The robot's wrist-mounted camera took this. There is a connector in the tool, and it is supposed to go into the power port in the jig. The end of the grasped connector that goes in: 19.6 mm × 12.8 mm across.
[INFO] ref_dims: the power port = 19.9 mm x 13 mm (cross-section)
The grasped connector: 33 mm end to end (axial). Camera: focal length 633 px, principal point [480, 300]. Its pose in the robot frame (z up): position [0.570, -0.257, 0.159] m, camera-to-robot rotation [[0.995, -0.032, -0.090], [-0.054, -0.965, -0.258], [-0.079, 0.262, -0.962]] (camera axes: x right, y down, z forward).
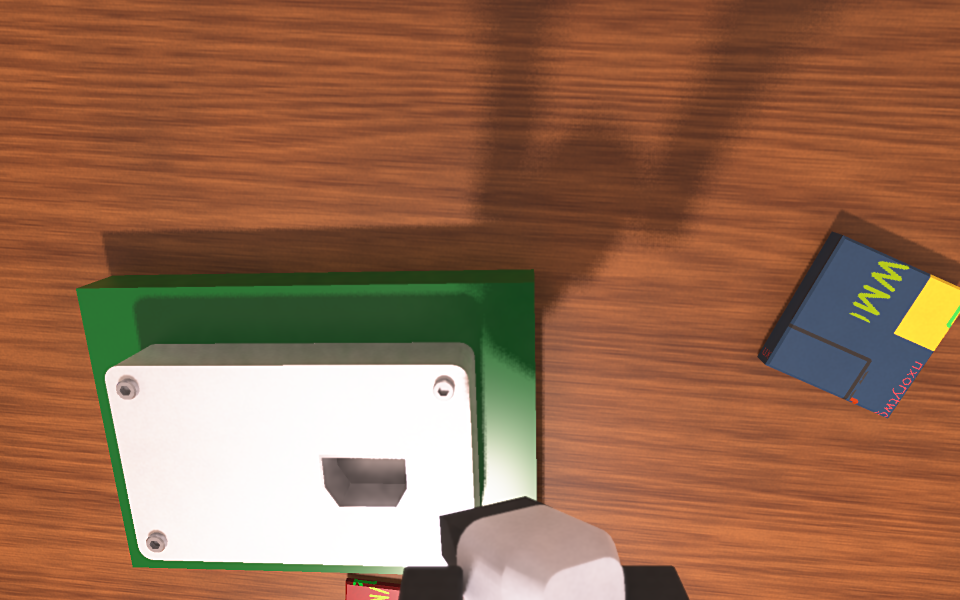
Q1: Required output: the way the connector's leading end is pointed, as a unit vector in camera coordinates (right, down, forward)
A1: [-0.46, 0.05, 0.89]
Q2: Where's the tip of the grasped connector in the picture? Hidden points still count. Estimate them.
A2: [485, 537]
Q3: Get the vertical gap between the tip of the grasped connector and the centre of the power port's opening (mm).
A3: 20.3 mm
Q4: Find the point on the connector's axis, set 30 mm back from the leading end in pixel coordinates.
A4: [574, 591]
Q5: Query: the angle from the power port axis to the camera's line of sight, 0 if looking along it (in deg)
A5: 34 degrees
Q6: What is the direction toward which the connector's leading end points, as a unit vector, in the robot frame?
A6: [-0.54, -0.25, -0.80]
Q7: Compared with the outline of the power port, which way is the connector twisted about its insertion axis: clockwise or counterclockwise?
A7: It's twisted clockwise.
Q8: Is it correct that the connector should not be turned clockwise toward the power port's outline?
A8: Yes
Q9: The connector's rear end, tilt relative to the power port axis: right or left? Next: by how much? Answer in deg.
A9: right, 26 degrees
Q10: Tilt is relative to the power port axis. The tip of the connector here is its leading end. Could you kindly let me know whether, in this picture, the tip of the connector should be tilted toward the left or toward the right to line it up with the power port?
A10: The tip should be tilted toward the right.
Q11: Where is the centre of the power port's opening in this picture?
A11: [365, 482]
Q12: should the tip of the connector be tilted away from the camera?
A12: no
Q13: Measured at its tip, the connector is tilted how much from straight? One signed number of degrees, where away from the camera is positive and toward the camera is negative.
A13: +27°
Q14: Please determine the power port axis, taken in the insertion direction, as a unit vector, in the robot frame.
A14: [0.00, 0.00, -1.00]
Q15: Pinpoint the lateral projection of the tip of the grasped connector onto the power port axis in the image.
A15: [340, 536]
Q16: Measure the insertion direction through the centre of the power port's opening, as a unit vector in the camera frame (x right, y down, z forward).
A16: [0.08, -0.26, 0.96]
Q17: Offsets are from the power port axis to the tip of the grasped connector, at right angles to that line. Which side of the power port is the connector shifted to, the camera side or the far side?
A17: The camera side, 9.4 mm.
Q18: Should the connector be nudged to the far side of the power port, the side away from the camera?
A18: Yes
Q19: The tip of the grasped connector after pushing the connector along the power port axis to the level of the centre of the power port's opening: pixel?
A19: [491, 482]
